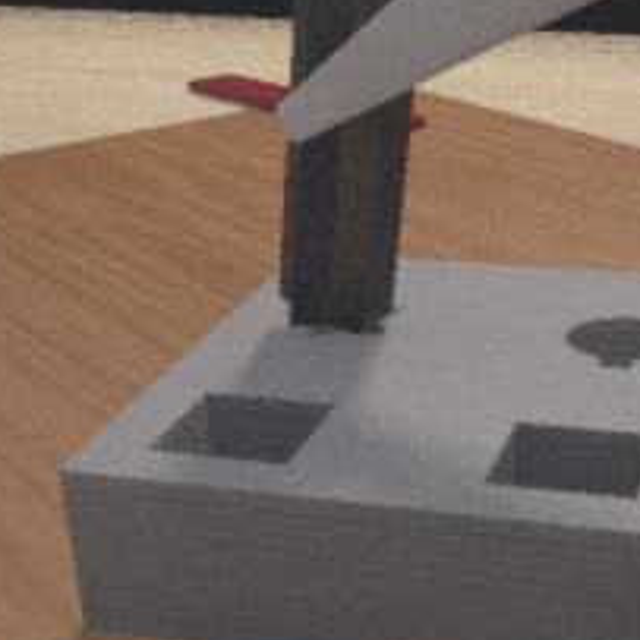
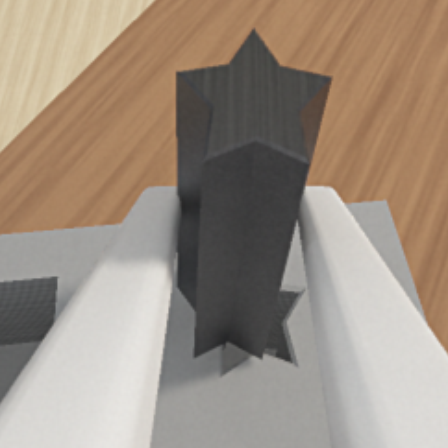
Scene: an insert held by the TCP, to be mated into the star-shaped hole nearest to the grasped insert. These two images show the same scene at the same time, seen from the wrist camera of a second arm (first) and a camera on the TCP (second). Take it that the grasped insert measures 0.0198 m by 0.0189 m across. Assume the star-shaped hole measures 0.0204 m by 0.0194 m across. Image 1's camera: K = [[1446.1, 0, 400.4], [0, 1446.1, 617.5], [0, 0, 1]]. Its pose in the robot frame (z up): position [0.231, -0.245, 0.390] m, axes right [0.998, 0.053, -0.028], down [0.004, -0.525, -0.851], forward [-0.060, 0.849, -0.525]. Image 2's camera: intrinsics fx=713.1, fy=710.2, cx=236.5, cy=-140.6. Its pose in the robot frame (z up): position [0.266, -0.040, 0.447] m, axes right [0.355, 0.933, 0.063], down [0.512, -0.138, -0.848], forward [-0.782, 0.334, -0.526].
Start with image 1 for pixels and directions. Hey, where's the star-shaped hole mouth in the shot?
(344, 316)
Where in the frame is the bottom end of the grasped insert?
(332, 312)
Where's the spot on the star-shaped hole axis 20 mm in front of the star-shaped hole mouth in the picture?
(338, 201)
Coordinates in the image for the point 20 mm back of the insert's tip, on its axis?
(341, 198)
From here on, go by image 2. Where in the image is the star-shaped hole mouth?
(251, 314)
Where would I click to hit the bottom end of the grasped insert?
(228, 307)
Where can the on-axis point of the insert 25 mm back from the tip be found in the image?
(235, 252)
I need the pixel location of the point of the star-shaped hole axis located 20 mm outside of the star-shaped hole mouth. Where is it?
(259, 255)
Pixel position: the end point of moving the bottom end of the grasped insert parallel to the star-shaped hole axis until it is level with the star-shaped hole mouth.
(227, 313)
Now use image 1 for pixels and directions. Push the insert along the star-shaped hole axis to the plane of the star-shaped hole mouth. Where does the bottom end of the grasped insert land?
(333, 325)
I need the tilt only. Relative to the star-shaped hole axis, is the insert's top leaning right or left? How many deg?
7° right
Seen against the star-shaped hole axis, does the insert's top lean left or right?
Right
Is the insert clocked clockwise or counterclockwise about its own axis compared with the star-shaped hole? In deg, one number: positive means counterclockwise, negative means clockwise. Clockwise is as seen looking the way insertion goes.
-7
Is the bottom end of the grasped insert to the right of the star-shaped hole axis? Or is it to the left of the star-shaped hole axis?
Left
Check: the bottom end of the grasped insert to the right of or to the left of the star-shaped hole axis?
Left
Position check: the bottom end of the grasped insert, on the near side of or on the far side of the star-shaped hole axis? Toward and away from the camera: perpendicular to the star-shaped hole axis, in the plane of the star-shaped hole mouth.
Near side
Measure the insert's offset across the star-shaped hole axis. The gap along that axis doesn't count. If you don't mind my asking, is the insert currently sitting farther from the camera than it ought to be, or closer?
closer
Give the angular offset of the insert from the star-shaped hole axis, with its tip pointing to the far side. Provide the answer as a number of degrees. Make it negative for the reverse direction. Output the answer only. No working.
4
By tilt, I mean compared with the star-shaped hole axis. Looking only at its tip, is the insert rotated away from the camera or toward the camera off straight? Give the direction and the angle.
Away from the camera, 4°
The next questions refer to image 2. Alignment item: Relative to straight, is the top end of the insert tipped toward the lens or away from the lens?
The top end is tipped 8° toward the lens.
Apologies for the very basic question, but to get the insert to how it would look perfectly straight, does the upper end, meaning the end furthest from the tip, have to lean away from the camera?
Yes
